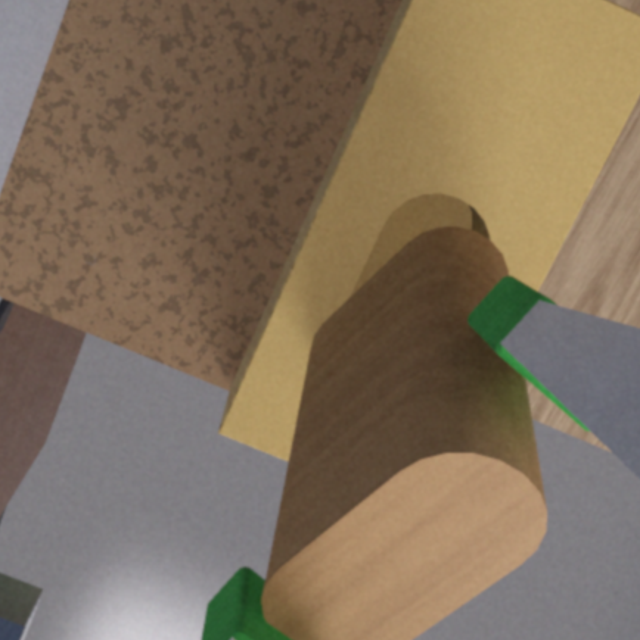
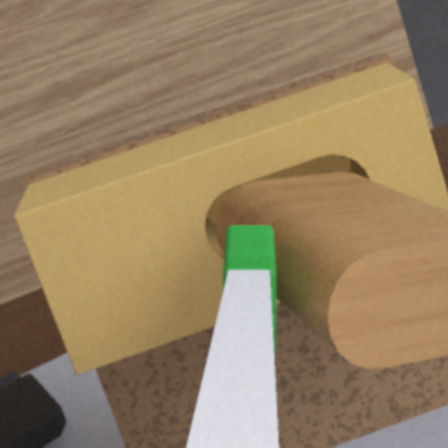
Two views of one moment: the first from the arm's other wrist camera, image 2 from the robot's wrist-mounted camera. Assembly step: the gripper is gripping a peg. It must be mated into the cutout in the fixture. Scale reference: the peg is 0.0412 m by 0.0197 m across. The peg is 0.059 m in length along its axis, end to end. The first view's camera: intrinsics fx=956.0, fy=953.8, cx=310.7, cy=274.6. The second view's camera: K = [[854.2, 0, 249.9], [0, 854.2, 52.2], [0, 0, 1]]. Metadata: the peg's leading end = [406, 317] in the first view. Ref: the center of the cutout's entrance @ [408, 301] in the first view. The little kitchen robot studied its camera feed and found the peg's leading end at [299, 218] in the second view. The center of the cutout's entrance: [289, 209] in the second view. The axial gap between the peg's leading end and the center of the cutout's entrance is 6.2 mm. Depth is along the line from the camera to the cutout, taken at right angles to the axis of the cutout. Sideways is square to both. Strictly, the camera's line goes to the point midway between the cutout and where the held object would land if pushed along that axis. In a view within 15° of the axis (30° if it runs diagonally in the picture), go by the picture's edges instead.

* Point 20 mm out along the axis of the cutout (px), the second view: [304, 240]
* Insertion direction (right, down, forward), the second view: [-0.11, -0.15, 0.98]
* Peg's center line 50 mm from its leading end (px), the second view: [411, 283]
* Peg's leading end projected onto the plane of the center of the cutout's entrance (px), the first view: [403, 307]
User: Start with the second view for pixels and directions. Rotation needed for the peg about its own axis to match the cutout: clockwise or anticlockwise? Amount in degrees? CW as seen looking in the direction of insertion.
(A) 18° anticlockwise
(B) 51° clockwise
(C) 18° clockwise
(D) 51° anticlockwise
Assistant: A
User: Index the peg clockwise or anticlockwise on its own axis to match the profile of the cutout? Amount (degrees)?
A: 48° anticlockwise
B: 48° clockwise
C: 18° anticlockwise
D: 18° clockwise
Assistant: C
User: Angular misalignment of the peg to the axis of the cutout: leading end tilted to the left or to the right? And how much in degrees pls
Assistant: Left, 15°
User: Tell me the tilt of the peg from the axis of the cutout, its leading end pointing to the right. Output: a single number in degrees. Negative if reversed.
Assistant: -15
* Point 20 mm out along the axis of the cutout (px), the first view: [418, 336]
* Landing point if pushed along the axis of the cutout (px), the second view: [295, 209]
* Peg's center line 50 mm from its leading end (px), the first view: [399, 515]
